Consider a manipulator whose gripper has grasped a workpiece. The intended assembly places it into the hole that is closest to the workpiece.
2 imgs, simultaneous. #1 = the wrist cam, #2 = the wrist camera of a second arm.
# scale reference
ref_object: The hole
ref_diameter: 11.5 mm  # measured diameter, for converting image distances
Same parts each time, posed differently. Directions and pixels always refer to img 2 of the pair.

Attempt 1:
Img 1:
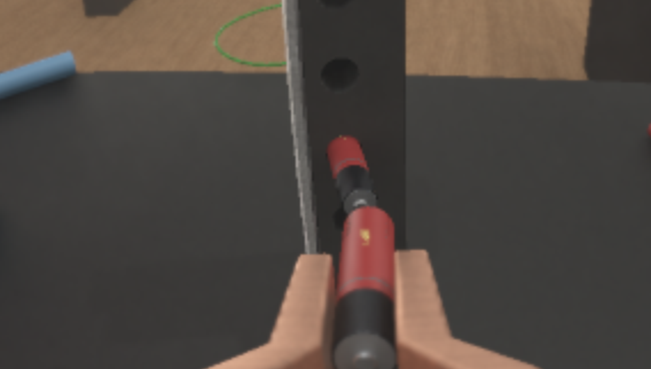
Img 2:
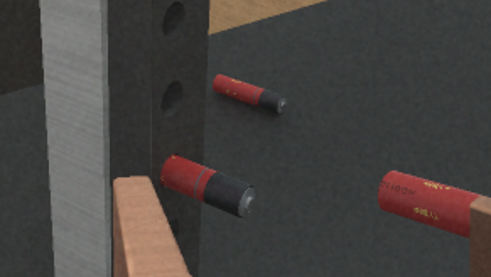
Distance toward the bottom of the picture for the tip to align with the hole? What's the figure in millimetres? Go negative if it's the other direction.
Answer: -4
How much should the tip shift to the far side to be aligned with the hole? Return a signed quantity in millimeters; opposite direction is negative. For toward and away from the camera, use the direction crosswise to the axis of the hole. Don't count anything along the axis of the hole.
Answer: +3
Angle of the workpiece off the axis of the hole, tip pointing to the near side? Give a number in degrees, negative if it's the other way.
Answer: -15.5
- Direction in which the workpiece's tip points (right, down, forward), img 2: [-0.65, -0.15, 0.75]

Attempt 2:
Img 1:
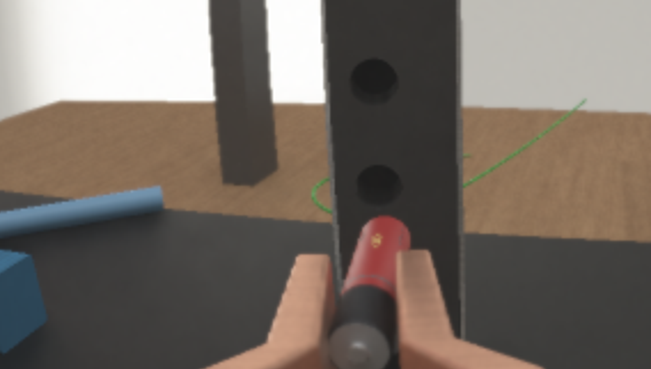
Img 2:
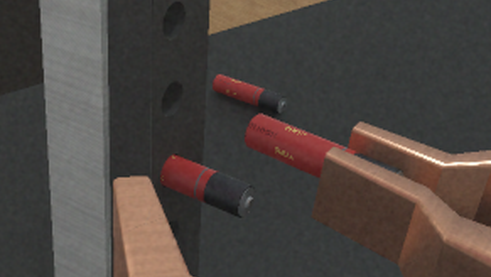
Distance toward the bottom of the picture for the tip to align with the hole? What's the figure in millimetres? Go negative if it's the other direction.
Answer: -1
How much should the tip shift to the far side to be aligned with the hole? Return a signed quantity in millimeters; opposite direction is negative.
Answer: -3
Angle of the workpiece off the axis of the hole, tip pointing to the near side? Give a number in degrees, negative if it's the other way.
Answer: -4.6
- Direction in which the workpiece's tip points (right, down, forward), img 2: [-0.74, -0.29, 0.61]

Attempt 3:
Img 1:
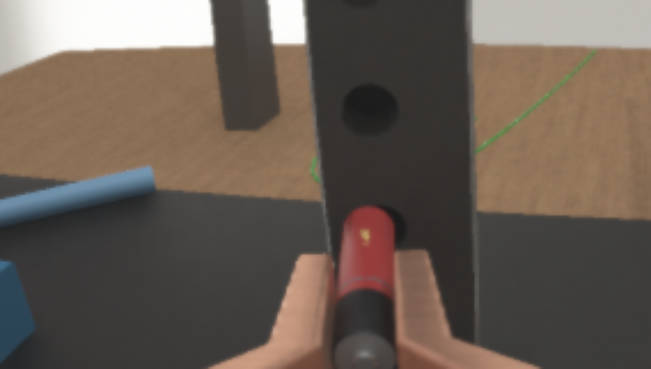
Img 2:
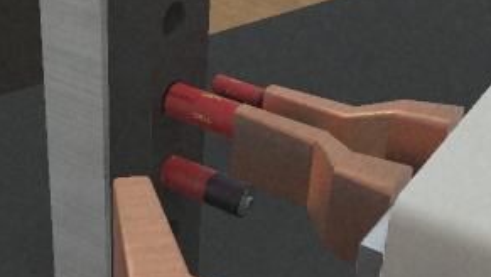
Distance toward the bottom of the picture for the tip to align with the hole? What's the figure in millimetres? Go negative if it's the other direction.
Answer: 0
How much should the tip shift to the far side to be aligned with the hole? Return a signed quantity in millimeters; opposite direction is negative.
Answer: +3
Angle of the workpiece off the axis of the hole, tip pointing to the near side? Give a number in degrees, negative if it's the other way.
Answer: 0.0
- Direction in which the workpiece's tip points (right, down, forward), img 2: [-0.80, -0.26, 0.55]

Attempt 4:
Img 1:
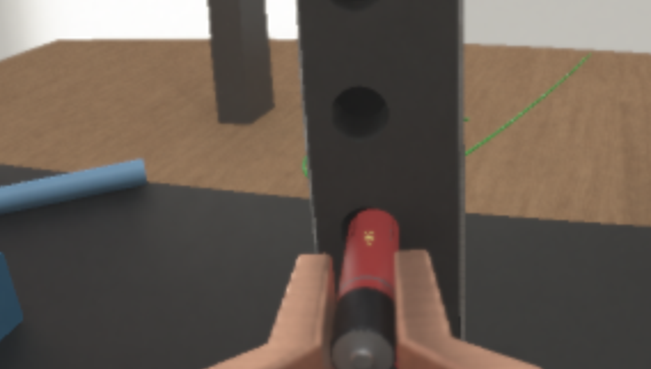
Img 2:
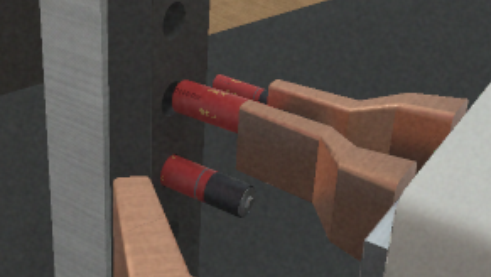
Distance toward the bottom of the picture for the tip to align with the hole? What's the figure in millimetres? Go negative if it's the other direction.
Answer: +2
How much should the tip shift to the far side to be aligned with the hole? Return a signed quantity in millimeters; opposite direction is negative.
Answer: -1
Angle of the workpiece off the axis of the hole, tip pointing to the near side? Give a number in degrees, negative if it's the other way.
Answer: -2.4
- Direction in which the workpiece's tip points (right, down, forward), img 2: [-0.78, -0.24, 0.58]

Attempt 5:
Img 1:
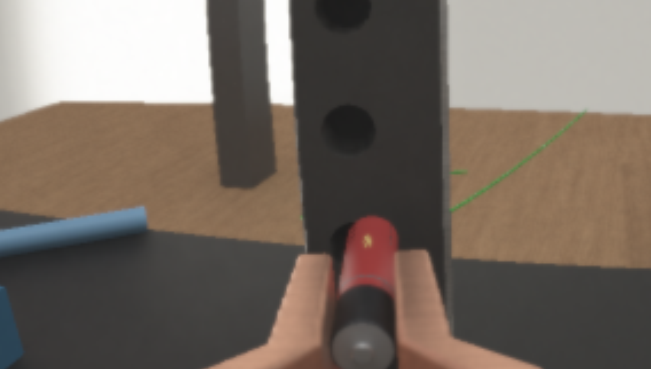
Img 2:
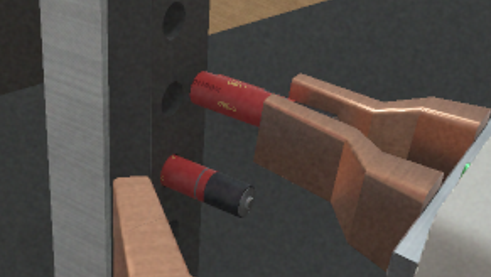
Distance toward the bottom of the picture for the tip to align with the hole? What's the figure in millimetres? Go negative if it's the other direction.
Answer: +6
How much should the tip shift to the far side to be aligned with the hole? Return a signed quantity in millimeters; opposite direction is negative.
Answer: -1
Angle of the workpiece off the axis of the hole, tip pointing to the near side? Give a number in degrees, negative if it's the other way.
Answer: -0.9
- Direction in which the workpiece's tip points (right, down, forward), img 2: [-0.79, -0.27, 0.56]

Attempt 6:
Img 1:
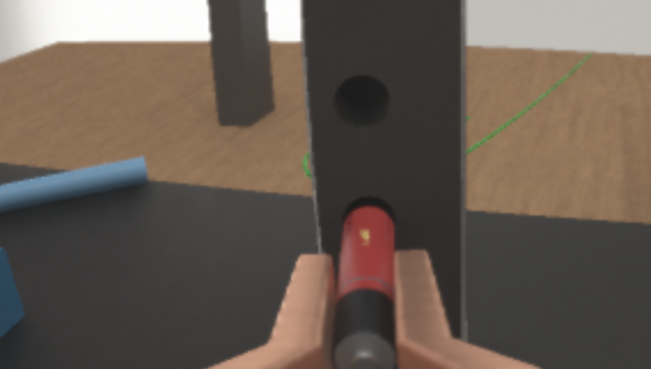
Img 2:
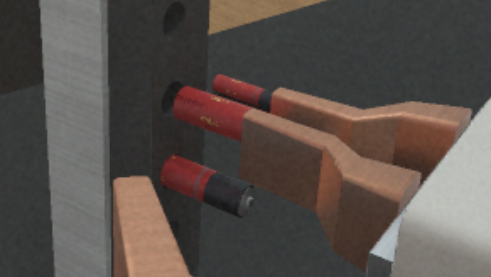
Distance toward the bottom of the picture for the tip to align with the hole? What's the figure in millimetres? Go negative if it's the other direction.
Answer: 0
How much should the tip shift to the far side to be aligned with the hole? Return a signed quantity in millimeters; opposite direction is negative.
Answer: 0
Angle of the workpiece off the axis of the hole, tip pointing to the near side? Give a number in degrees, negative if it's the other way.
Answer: 0.0
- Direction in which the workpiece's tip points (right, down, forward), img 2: [-0.80, -0.26, 0.55]
